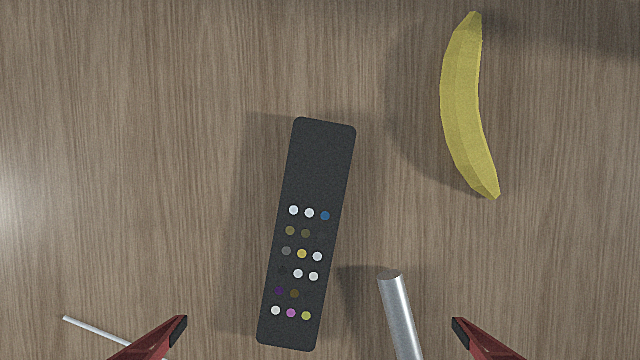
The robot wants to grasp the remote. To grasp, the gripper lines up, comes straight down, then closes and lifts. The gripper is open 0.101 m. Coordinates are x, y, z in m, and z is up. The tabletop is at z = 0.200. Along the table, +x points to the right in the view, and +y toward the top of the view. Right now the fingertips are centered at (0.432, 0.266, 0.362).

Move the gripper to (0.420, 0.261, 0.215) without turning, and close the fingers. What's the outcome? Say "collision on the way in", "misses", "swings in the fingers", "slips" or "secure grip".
secure grip

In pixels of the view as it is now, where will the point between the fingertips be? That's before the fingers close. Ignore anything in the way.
(303, 235)

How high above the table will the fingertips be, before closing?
0.015 m

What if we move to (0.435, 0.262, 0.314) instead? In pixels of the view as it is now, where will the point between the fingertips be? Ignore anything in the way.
(325, 283)

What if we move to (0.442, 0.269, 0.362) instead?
(345, 313)

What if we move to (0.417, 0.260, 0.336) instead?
(285, 304)

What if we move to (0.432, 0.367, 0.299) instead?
(319, 76)

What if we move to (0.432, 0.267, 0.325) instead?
(319, 280)

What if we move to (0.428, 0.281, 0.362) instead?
(308, 282)

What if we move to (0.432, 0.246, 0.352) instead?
(319, 354)
